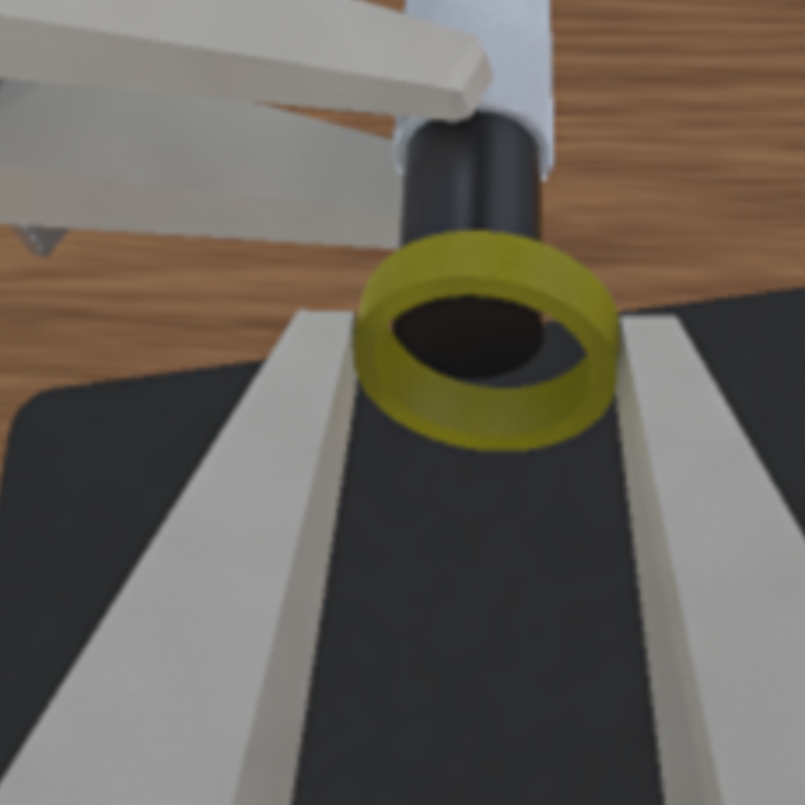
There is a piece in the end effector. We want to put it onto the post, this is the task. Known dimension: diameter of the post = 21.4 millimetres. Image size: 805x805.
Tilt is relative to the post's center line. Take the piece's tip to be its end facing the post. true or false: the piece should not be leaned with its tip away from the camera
true
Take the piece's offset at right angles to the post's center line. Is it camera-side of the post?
Yes.
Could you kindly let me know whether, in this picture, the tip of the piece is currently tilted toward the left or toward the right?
The tip is tilted toward the right.
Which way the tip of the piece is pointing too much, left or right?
It points too much to the right.
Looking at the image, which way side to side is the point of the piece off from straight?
Right
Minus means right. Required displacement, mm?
3.0 mm
